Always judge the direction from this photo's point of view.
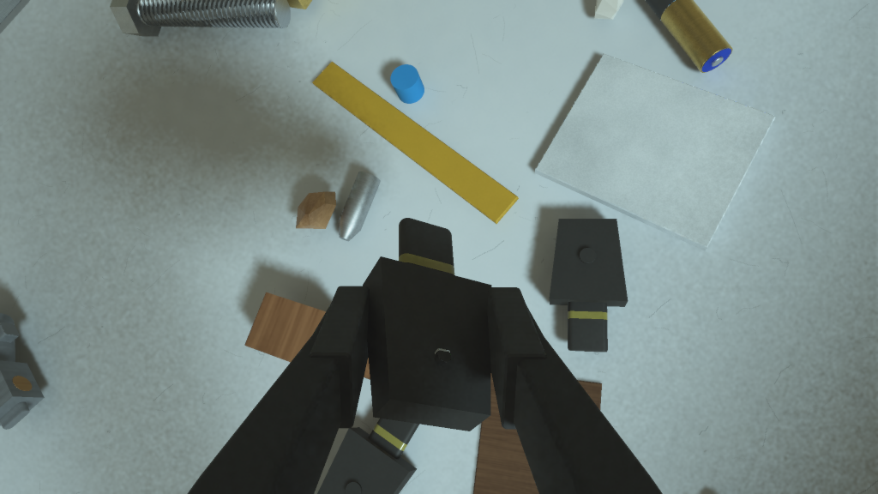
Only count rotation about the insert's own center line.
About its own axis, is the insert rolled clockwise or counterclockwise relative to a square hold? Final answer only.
Clockwise

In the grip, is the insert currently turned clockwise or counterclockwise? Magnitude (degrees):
Clockwise, 25°
